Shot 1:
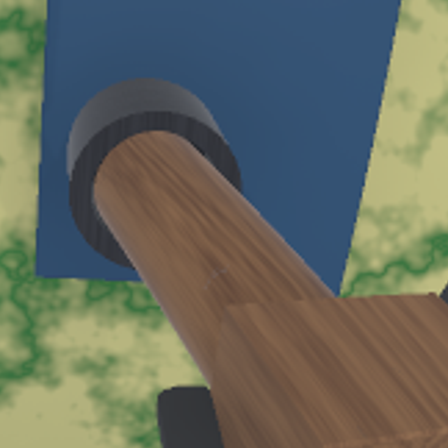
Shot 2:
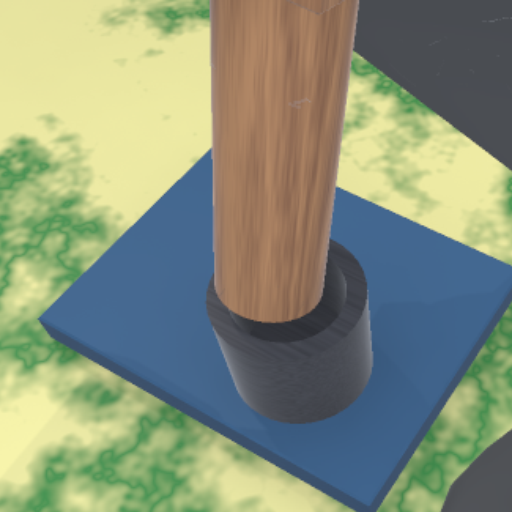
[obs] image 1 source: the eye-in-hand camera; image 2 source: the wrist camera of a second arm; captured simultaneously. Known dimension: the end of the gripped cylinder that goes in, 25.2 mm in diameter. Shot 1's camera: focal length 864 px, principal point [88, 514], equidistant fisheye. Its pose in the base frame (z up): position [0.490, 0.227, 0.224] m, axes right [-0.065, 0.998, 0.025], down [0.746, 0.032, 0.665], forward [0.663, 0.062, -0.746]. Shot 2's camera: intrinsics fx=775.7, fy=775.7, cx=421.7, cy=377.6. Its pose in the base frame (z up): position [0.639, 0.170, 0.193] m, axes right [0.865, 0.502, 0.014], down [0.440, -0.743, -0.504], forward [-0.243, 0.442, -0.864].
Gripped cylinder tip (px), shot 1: [150, 184]
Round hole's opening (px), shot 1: [156, 193]
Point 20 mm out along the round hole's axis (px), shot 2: [274, 237]
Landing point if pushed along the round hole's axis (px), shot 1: [148, 179]
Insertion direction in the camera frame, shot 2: [-0.01, 0.50, 0.86]
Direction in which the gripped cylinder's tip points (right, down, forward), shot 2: [-0.19, 0.64, 0.74]
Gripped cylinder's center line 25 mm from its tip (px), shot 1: [192, 236]
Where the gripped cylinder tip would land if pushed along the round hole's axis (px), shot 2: [271, 292]
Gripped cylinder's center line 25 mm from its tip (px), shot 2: [274, 197]
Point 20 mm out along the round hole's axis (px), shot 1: [165, 228]
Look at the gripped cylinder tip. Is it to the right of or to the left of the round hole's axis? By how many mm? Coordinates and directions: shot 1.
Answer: 0.7 mm left
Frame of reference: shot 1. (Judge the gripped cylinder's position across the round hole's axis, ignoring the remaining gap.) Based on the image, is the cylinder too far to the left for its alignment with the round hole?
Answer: Yes
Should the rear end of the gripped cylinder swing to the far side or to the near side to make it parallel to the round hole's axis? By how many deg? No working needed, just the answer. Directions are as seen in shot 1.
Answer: 7.9° to the near side
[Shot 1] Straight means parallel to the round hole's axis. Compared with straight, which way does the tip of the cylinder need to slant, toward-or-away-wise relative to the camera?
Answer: Away from the camera
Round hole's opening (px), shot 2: [287, 292]
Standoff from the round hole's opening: 3.3 mm
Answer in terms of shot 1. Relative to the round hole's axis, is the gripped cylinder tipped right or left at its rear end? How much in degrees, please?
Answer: 12.3° right
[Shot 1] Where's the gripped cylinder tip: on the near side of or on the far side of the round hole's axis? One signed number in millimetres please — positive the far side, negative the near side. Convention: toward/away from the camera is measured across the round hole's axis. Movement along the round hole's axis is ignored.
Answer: -3.6
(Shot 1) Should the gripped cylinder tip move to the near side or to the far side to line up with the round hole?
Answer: Far side
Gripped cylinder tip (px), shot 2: [269, 284]
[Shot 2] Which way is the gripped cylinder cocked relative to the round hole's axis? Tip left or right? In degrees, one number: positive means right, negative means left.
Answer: -12.5
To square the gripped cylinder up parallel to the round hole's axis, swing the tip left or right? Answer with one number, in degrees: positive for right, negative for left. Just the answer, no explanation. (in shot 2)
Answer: 12.5
